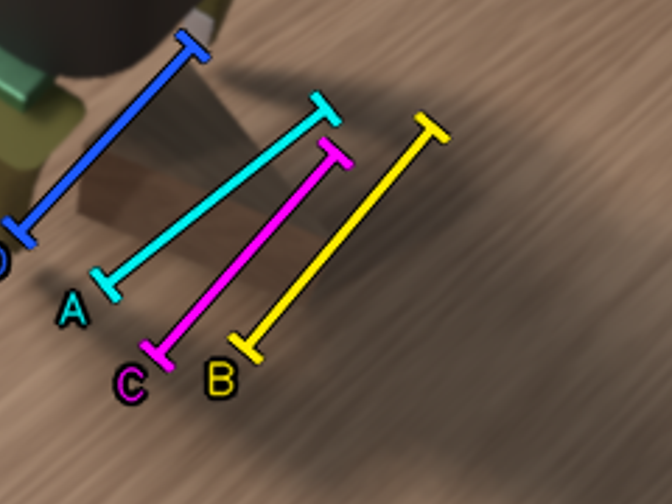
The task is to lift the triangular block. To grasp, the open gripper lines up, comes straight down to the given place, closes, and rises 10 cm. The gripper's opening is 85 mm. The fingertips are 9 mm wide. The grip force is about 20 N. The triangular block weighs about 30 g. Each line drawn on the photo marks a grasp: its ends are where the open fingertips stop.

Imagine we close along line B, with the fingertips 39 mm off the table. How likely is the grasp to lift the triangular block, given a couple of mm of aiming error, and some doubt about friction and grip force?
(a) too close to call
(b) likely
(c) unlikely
c
